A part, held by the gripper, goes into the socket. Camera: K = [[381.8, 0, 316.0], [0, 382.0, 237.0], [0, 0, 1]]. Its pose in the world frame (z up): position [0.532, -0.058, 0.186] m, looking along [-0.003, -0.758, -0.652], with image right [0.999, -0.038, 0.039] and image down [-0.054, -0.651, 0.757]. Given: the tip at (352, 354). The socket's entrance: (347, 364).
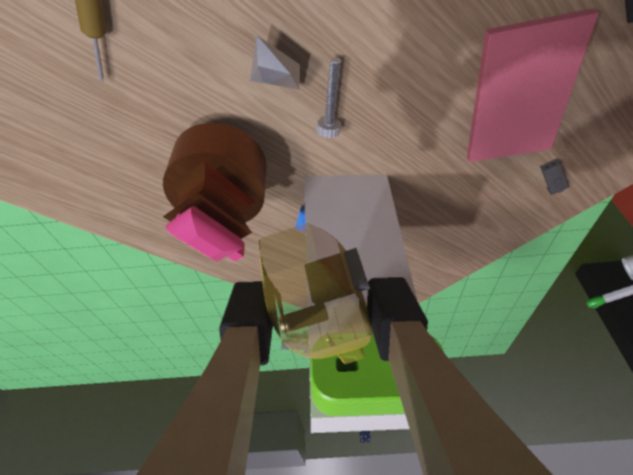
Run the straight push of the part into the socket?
Not yet. Swing the part's rear end 14 degrees to the right and 9 degrees away from the viewer, pivoting on its tip. Twist it 8 degrees clockwise, as seen from its rear end. Shift the part 2 mm to the left and 5 mm away from the viewer. Then guide it straight in.

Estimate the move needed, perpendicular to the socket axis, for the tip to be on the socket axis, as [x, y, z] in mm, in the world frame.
[-0.3, 0.0, -5.1]

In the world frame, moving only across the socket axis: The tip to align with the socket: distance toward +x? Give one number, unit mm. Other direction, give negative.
0

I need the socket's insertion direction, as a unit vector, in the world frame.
[-0.04, -1.00, 0.00]

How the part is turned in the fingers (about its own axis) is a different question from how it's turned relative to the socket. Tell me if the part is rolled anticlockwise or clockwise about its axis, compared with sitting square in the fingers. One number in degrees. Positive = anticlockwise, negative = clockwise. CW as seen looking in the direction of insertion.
9

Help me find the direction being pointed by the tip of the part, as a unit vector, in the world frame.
[0.24, -0.97, -0.08]
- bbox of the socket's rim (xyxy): [335, 356, 359, 372]
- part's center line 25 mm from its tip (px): (337, 328)
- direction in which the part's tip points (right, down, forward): [0.27, 0.55, 0.79]
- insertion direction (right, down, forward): [0.00, 0.65, 0.76]
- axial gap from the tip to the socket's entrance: 21 mm
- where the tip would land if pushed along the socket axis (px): (348, 376)
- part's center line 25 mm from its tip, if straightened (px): (359, 320)
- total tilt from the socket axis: 17 degrees
